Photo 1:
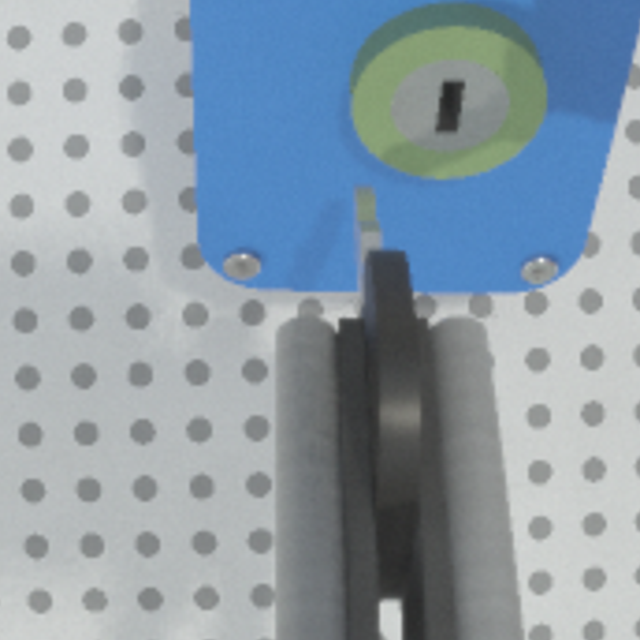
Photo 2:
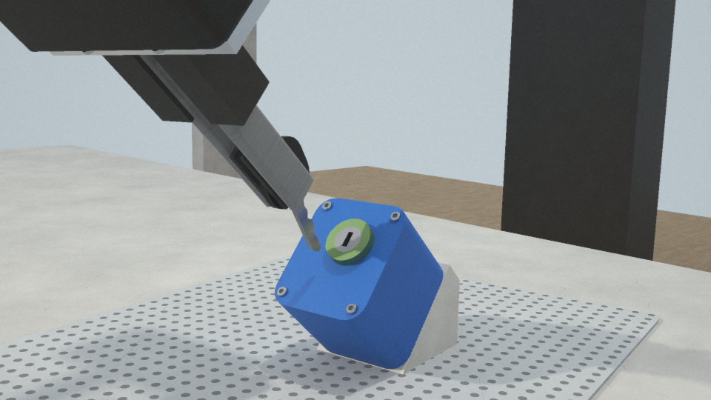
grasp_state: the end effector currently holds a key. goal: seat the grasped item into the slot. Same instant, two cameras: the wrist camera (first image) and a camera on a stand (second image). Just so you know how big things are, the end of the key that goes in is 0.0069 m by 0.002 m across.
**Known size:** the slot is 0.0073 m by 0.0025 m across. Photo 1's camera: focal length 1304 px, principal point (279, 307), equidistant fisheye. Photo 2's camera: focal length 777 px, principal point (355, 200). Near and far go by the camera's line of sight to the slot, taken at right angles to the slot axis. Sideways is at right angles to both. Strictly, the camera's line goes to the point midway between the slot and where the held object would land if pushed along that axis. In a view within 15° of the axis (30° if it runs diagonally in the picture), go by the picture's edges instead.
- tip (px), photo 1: (363, 194)
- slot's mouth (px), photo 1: (450, 106)
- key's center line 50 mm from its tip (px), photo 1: (391, 490)
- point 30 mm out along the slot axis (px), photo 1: (479, 317)
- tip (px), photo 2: (317, 249)
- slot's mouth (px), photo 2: (347, 239)
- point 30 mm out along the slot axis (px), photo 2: (315, 199)
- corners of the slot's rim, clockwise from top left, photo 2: (348, 231), (353, 232), (346, 246), (341, 245)
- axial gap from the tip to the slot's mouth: 3.9 mm
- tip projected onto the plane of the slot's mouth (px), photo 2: (321, 254)
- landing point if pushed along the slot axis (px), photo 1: (361, 170)

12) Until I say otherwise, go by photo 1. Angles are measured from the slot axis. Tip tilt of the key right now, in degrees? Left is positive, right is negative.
+1.8°

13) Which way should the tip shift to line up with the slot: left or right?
right

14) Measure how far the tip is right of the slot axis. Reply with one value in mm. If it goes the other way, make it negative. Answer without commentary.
-10.5

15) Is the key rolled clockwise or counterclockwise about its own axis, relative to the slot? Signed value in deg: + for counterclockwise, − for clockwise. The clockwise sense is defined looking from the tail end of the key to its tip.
1.2

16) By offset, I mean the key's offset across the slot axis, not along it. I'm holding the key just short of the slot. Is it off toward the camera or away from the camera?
It's off away from the camera.

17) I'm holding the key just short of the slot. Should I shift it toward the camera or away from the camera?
I should shift it toward the camera.

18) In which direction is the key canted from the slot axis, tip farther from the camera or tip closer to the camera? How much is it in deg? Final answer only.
farther, 16.2 degrees

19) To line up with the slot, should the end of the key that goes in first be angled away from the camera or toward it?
toward

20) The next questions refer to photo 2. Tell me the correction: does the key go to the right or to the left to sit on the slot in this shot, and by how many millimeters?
To the right, 12.8 millimeters

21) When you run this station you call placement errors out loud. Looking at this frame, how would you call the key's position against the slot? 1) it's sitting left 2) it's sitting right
1
